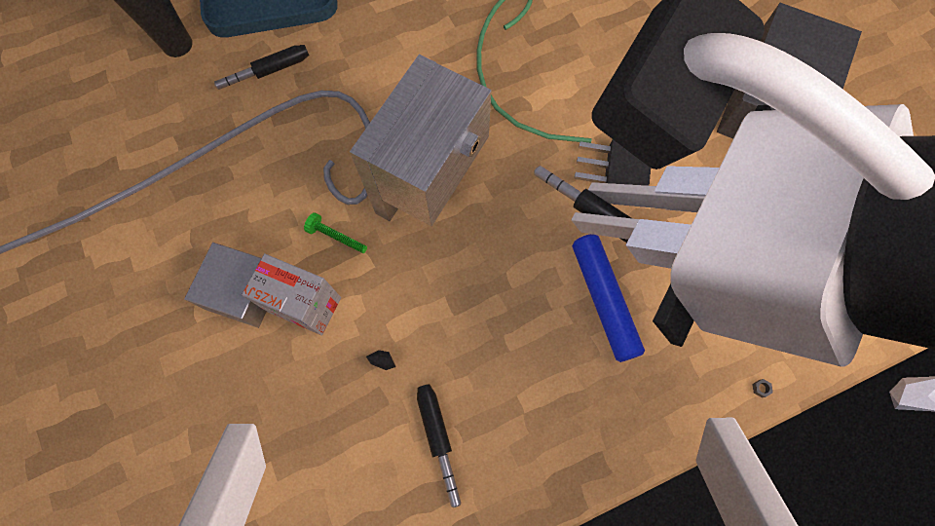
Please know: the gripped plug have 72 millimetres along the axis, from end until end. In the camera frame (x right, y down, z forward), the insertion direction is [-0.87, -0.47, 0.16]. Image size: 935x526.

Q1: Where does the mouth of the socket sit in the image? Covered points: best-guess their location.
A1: (475, 147)
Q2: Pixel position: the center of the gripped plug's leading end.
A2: (536, 169)
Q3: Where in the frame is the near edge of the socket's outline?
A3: (473, 146)
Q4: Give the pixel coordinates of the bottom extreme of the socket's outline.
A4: (472, 152)
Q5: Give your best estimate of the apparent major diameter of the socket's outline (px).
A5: 13 px
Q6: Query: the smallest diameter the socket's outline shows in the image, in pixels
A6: 3 px
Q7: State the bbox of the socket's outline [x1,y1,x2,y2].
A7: [472, 141, 478, 152]
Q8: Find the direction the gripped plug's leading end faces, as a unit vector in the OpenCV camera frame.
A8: [-0.75, -0.57, 0.33]
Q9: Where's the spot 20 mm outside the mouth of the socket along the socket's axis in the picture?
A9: (505, 162)
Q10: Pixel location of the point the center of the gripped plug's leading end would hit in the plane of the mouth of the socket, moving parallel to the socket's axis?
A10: (478, 140)
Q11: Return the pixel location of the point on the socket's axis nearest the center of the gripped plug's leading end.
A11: (532, 176)
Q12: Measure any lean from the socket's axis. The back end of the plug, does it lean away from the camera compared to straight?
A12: No
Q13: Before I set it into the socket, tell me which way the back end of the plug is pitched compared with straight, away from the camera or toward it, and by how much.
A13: Toward the camera by 11.7°
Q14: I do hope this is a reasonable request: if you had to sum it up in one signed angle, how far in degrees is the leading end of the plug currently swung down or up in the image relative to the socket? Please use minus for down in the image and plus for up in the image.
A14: +6.1°
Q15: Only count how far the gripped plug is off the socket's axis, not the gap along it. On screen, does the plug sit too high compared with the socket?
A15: Yes
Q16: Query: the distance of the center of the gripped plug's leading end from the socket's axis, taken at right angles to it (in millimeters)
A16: 4.1 mm
